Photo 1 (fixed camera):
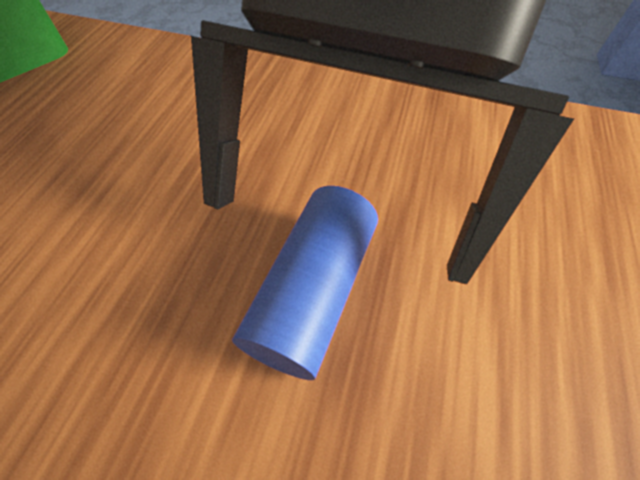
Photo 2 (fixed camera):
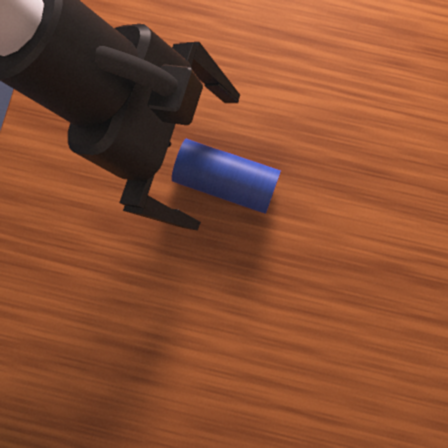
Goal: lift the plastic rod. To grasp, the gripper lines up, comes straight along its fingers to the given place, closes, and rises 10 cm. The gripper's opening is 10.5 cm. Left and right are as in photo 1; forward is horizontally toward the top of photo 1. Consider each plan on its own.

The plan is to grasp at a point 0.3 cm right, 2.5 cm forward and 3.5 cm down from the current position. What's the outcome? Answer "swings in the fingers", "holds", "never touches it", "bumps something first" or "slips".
bumps something first

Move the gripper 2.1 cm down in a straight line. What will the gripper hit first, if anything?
Nothing

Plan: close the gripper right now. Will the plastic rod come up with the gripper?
No

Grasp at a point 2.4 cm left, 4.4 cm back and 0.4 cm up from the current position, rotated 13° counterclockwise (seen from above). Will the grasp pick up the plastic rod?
No

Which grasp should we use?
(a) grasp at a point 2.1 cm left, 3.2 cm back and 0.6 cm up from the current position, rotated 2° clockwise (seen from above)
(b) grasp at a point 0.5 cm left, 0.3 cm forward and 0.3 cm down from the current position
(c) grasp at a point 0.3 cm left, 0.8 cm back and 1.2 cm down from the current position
(c)

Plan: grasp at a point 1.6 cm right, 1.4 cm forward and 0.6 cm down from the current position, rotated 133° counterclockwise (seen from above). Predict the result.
It slips out of the fingers as they lift.

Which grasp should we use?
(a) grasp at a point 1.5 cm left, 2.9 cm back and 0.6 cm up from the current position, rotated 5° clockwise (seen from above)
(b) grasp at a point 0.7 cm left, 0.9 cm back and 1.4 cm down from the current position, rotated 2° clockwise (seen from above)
(b)

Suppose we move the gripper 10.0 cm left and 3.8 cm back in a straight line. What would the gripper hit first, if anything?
The plastic rod
